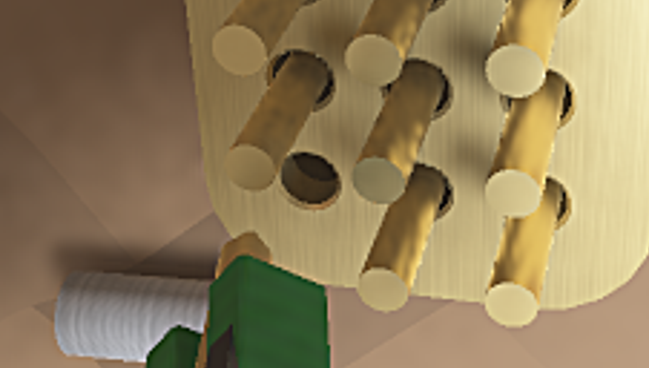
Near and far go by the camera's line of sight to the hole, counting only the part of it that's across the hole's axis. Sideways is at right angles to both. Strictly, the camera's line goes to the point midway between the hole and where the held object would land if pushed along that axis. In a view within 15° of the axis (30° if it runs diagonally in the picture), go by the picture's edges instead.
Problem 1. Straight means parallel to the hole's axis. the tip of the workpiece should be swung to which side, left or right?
right
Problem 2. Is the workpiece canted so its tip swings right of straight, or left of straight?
Left
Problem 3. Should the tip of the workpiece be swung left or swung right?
It should be swung right.
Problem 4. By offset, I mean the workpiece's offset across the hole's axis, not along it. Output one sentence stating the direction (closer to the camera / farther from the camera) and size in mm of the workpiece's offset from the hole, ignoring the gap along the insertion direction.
The workpiece is 4.7 mm closer to the camera.
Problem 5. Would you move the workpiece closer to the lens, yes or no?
No
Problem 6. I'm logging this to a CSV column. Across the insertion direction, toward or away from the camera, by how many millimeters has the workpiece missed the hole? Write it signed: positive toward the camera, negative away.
4.7
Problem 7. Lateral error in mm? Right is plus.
-2.8 mm
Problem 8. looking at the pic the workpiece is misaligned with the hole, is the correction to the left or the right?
to the right
